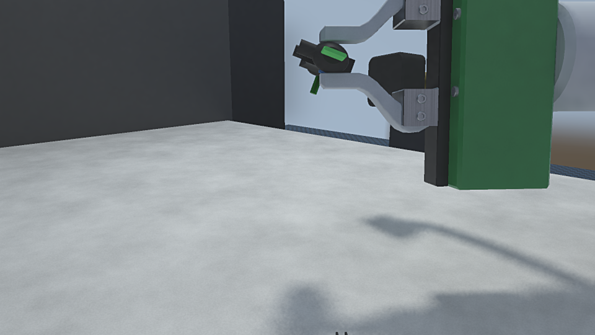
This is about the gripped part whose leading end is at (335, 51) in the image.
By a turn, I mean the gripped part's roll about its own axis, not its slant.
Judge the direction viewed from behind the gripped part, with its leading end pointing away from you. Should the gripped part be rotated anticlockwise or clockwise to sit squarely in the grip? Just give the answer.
clockwise
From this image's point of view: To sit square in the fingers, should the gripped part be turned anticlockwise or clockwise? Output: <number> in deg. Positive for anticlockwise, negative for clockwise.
21
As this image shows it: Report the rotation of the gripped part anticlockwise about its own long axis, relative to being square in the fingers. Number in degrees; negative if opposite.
-21
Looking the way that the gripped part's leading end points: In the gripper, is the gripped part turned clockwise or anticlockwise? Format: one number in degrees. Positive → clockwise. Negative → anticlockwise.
-21
